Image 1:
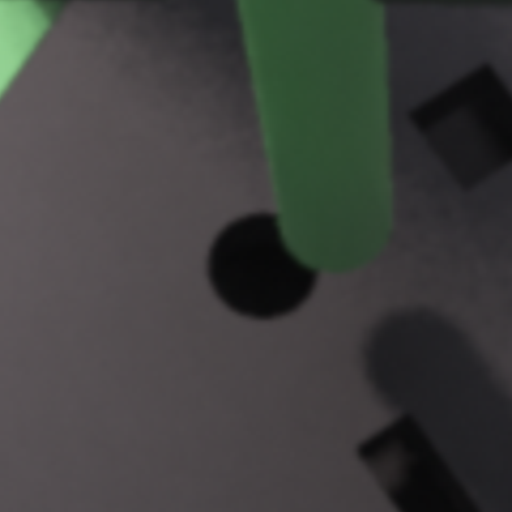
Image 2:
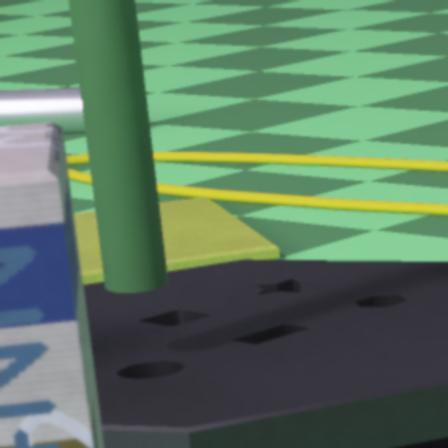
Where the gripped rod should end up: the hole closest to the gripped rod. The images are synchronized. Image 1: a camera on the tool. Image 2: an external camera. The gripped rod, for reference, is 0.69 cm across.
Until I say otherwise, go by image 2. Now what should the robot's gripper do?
Swing the gripped rod's rear end 4 degrees farther from the camera, pivoting on its lower end. Shift the gripped rod 4.4 mm closer to the camera. Then guide it straight in.
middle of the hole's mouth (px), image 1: [263, 265]
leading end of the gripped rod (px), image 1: [336, 218]
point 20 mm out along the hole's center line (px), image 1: [263, 156]
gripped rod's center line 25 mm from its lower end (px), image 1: [317, 55]
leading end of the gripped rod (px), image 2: [136, 283]
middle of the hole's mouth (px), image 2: [150, 369]
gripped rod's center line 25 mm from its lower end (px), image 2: [109, 58]
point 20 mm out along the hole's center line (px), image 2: [128, 189]
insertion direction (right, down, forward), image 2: [0.06, 0.95, 0.30]
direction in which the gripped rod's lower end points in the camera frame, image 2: [0.05, 0.93, 0.36]
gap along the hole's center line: 8.8 mm
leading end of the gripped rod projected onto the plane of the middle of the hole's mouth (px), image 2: [146, 360]
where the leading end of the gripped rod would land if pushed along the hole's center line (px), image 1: [332, 263]
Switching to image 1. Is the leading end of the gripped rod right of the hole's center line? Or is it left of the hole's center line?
right
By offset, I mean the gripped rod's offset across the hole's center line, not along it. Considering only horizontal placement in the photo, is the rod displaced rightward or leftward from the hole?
It's displaced rightward.
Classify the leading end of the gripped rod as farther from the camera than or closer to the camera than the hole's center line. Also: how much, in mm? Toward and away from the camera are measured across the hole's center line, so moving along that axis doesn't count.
farther, 0.4 mm
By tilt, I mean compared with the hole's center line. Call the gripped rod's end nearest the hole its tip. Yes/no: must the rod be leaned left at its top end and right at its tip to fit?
no
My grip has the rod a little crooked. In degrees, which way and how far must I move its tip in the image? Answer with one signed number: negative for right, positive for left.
4°
